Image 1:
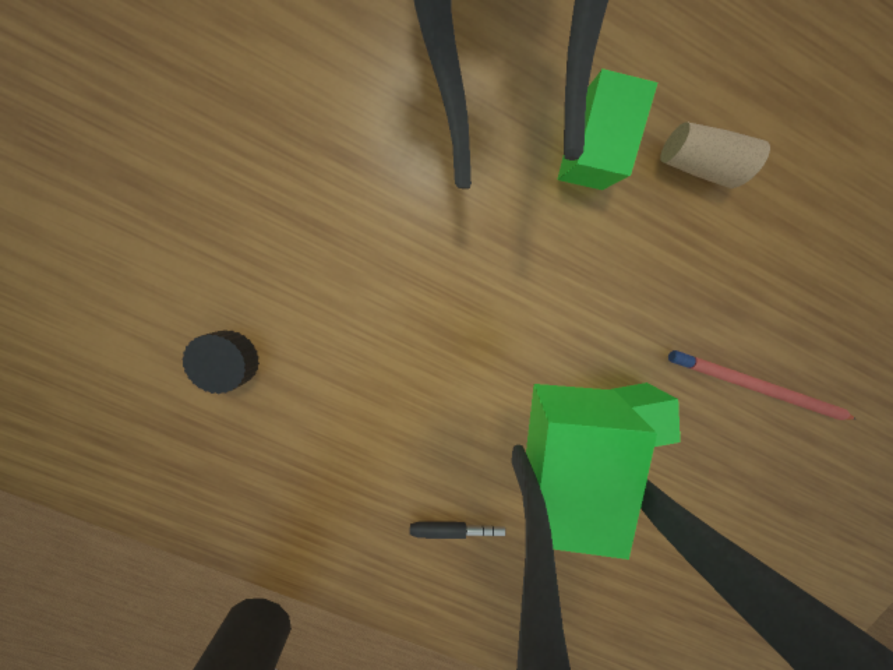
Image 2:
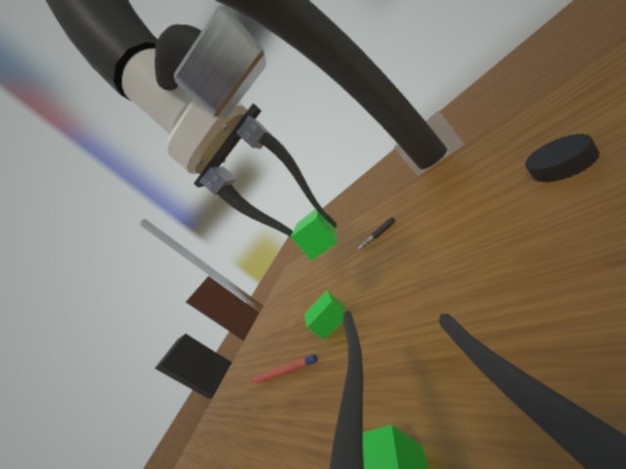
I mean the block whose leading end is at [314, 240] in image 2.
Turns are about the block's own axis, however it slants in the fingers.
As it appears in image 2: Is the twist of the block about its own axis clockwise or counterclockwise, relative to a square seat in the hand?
Clockwise
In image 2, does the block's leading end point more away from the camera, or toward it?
Toward
